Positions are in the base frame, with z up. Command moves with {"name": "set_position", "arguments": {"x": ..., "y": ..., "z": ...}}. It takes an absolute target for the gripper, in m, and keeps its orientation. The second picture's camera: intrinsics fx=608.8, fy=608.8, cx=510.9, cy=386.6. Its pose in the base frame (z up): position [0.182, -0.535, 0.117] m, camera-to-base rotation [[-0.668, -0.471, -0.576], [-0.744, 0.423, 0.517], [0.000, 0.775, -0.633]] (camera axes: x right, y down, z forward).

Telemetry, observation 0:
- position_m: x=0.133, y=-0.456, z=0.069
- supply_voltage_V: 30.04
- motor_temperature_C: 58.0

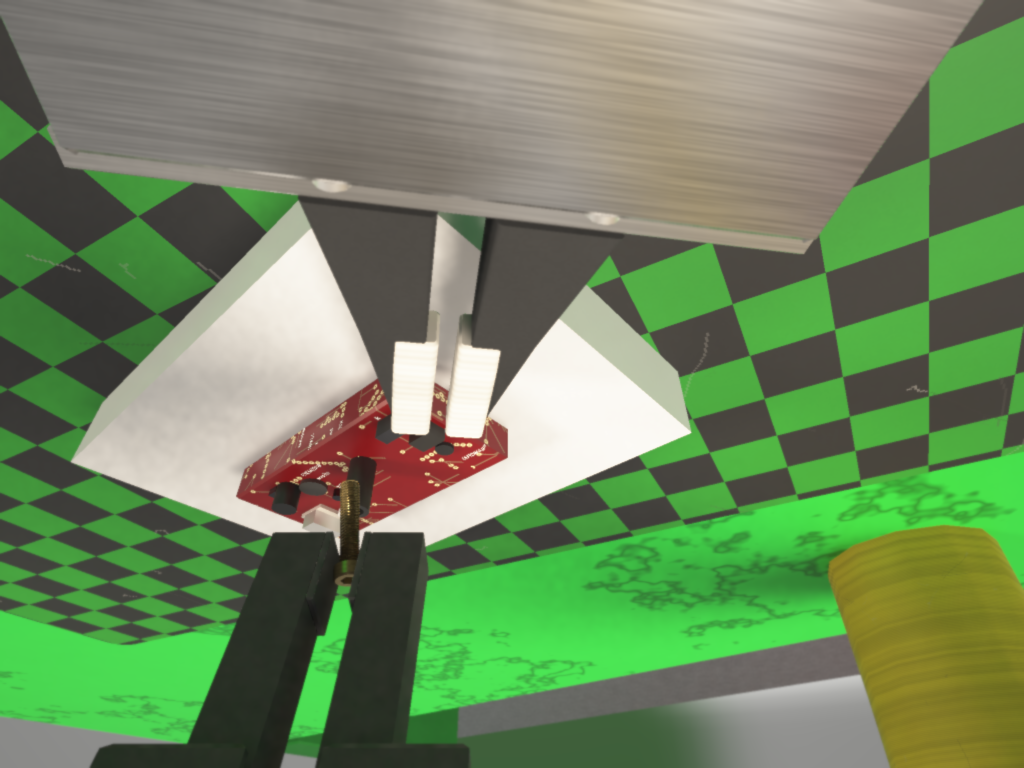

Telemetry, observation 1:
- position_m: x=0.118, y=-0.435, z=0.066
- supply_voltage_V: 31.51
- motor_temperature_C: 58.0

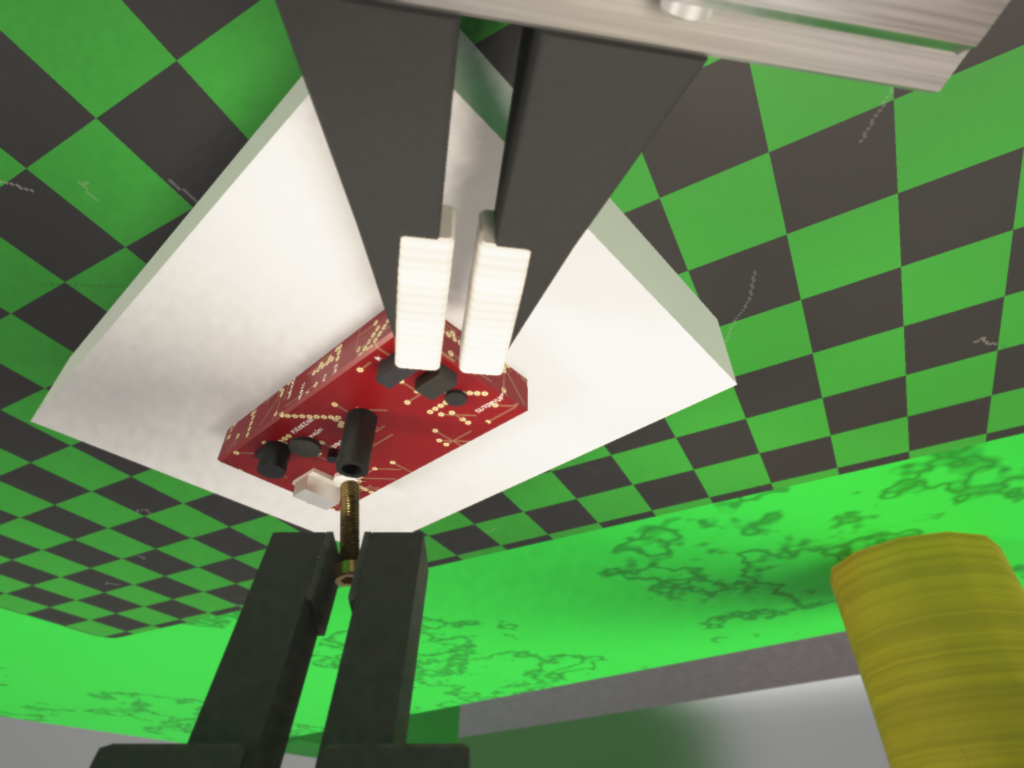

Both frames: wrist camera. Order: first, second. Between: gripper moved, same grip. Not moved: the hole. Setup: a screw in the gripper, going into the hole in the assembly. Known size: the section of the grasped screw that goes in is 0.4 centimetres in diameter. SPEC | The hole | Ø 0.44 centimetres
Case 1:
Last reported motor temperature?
58.0 C

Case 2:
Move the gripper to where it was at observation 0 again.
{"name": "set_position", "arguments": {"x": 0.133, "y": -0.456, "z": 0.069}}

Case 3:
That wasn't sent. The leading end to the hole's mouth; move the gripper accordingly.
{"name": "set_position", "arguments": {"x": 0.118, "y": -0.435, "z": 0.063}}
